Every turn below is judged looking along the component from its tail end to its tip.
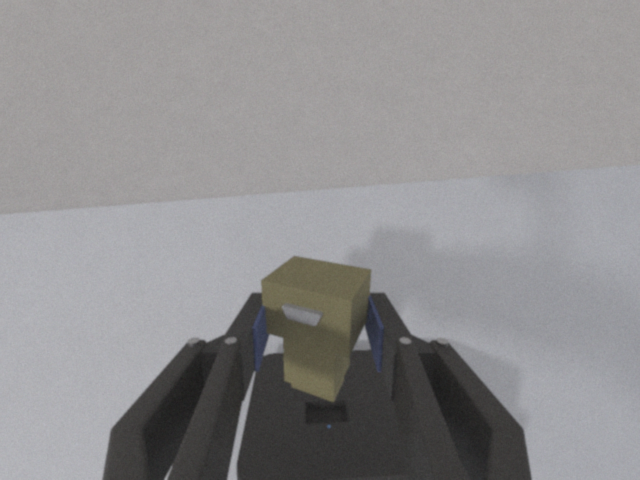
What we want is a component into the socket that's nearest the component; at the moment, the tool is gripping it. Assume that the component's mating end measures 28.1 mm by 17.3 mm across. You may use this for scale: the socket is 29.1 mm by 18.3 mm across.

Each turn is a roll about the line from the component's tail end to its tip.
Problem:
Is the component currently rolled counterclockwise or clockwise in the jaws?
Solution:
Clockwise

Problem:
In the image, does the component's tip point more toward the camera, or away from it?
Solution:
Away
